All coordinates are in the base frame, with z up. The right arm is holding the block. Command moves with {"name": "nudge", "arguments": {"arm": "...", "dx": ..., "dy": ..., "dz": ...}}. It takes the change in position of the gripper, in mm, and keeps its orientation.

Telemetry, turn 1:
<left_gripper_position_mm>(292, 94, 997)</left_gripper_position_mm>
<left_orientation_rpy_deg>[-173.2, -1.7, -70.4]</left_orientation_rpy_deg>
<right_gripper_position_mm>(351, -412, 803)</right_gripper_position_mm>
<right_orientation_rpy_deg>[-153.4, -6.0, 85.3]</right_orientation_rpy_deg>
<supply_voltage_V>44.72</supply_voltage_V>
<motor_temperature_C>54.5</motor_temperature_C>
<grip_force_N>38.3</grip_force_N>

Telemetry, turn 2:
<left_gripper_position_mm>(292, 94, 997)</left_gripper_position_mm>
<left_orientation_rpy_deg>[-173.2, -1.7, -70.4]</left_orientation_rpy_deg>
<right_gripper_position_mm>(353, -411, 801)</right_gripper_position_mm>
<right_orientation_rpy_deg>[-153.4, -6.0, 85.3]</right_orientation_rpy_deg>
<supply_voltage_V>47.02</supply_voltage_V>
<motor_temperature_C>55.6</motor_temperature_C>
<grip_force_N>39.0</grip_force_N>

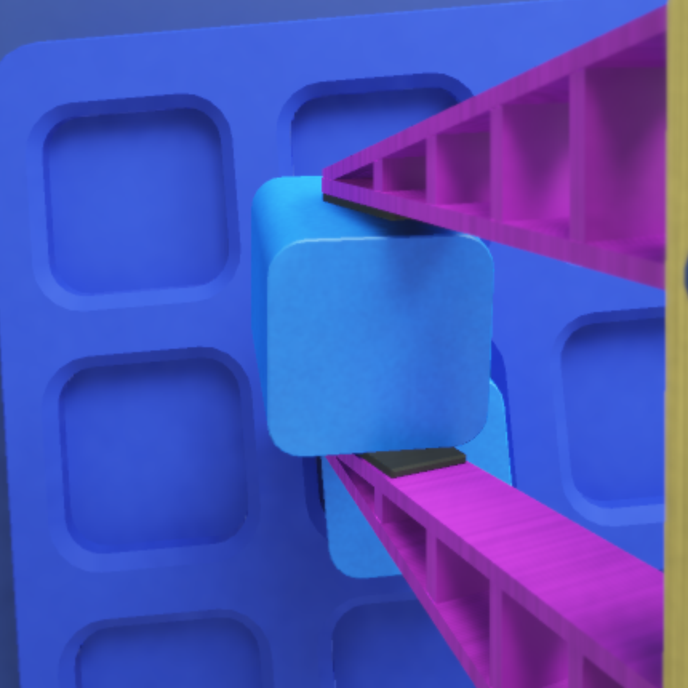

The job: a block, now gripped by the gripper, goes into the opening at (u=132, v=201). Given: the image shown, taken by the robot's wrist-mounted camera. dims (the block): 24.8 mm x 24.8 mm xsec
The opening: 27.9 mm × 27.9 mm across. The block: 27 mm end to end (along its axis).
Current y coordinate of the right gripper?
-411 mm
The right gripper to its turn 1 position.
{"name": "nudge", "arguments": {"arm": "right", "dx": -2, "dy": -1, "dz": 2}}
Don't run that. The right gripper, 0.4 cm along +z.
{"name": "nudge", "arguments": {"arm": "right", "dx": 0, "dy": 0, "dz": 4}}
